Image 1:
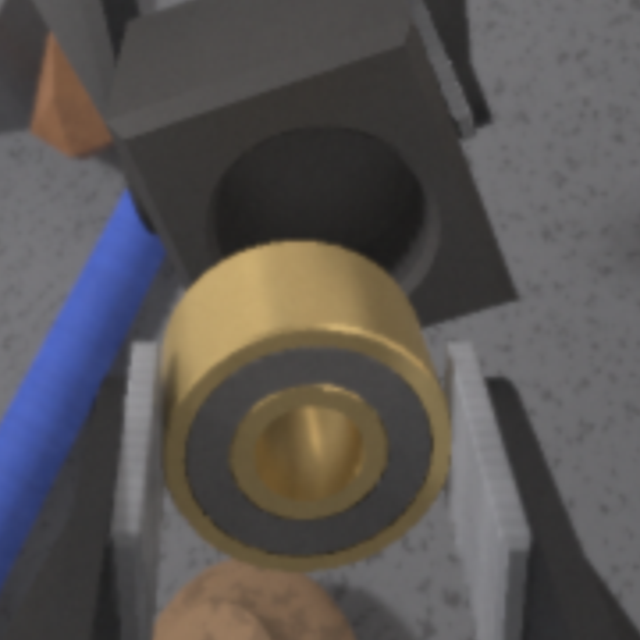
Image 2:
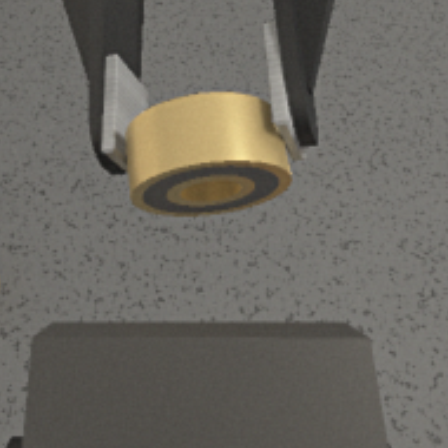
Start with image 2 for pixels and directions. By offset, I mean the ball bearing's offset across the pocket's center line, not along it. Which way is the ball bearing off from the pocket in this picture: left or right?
right
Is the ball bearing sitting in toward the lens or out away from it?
in
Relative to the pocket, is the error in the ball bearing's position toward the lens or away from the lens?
Toward the lens
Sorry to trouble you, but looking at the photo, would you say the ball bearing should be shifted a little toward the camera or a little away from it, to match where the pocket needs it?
away
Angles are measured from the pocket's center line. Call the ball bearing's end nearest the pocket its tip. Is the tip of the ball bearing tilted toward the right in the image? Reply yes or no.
yes
